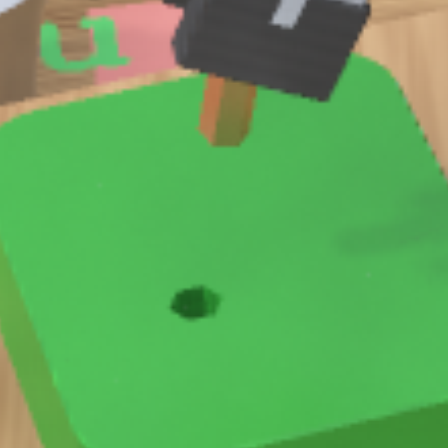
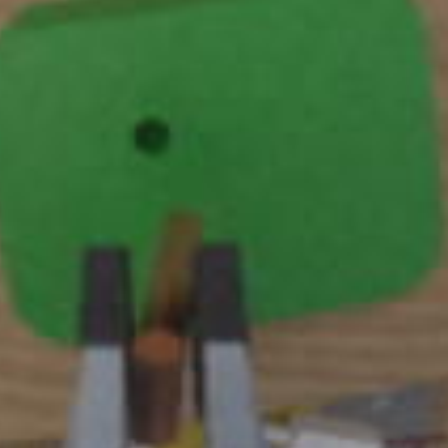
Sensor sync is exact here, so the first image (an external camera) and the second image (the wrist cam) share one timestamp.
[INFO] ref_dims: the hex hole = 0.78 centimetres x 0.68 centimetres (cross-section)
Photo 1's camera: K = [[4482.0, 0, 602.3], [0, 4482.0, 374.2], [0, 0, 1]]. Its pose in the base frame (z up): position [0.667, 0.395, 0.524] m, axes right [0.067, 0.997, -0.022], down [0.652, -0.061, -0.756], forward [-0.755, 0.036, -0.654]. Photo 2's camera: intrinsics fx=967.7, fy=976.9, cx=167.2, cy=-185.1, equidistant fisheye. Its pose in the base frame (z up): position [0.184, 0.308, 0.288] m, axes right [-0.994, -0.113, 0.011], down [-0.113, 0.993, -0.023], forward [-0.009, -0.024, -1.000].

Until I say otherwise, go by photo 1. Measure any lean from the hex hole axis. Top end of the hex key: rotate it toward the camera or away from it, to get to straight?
Away

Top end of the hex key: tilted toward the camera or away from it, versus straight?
Toward

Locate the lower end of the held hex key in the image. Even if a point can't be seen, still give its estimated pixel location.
(223, 133)

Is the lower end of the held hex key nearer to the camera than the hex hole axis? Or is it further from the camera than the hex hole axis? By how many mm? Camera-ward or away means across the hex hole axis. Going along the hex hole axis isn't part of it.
Further, 5.6 mm

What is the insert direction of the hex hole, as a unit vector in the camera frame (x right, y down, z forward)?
[0.02, 0.76, 0.65]

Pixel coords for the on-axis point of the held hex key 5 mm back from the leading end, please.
(227, 107)

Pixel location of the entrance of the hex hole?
(196, 303)

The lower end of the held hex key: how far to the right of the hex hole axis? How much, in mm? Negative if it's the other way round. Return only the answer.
+6.2

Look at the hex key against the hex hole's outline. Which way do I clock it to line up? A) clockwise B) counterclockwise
B

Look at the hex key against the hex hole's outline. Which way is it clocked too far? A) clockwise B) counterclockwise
A

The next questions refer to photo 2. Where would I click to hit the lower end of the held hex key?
(184, 222)

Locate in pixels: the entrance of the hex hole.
(151, 136)

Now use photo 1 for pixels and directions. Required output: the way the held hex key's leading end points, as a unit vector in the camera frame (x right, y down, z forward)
[-0.18, 0.68, 0.71]

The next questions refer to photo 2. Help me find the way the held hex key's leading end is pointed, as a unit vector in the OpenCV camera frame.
[0.12, -0.16, 0.98]

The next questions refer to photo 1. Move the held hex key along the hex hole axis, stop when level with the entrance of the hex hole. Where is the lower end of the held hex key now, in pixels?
(237, 273)

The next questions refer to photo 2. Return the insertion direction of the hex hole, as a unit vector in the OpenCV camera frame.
[-0.01, 0.02, 1.00]

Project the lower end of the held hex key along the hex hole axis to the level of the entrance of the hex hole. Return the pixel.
(180, 170)

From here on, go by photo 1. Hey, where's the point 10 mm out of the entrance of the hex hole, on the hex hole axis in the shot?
(190, 248)

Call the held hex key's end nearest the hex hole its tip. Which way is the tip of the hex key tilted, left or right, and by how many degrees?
Left, 11 degrees

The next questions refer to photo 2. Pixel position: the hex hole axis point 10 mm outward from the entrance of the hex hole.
(151, 154)

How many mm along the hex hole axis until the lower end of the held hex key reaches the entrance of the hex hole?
25.2 mm
